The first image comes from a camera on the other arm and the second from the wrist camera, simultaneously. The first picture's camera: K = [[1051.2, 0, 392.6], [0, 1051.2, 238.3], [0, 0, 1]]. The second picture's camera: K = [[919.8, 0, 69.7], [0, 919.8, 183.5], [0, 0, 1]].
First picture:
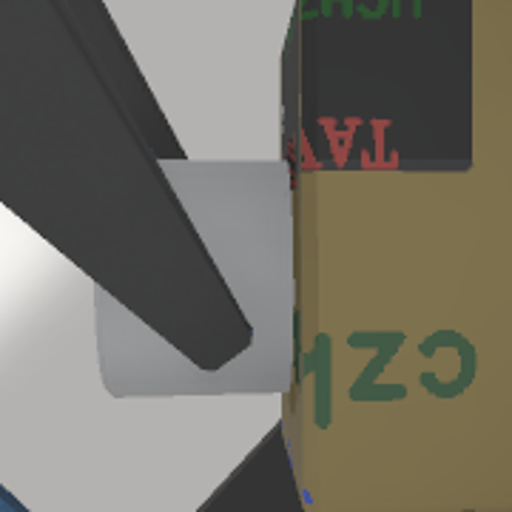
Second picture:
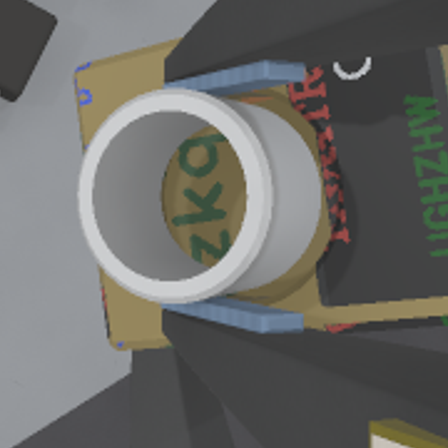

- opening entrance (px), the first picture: [290, 276]
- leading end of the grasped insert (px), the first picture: [286, 276]
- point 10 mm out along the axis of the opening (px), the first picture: [212, 276]
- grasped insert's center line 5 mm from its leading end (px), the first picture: [247, 276]
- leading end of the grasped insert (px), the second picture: [227, 196]
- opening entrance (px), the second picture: [229, 196]
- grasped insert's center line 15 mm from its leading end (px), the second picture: [188, 196]
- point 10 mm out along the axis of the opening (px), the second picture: [203, 196]
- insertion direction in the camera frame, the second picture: [0.53, 0.01, 0.85]
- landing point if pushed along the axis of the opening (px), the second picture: [229, 196]
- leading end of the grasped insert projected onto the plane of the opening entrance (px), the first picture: [290, 276]
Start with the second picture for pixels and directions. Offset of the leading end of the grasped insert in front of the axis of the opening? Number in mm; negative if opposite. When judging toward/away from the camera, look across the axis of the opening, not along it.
0.0
